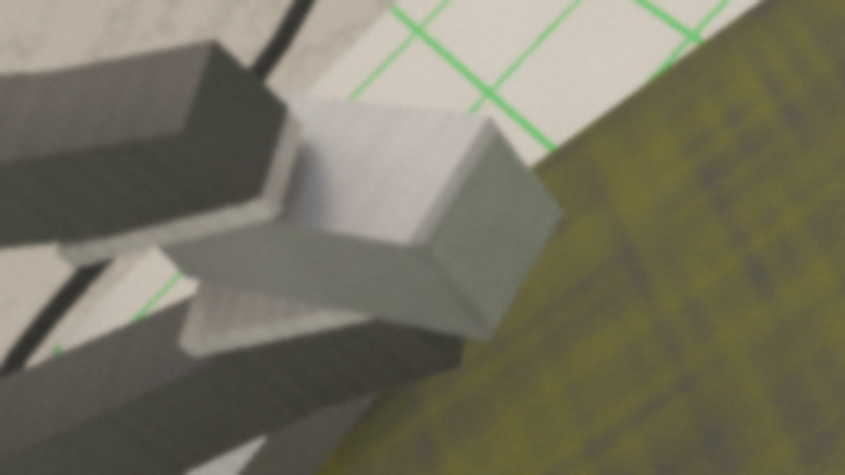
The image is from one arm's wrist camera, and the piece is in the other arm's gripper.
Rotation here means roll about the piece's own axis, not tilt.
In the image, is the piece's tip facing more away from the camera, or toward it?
toward
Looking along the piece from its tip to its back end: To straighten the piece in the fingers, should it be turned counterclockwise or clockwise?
counterclockwise
